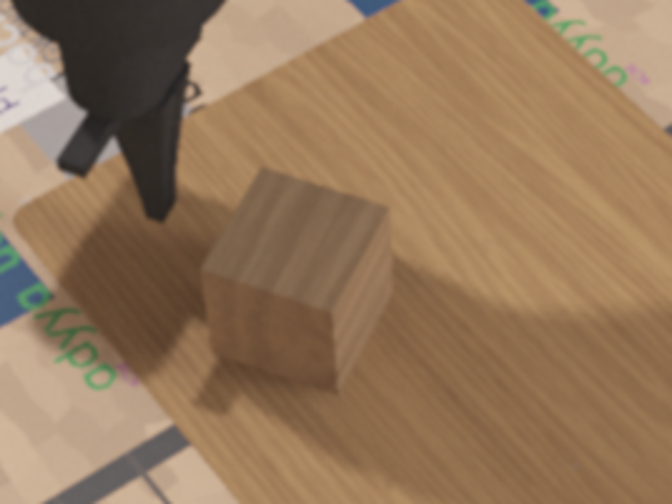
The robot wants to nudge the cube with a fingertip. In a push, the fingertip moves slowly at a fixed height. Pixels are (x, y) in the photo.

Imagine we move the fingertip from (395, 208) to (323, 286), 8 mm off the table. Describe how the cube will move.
It slides along with almost no turn.
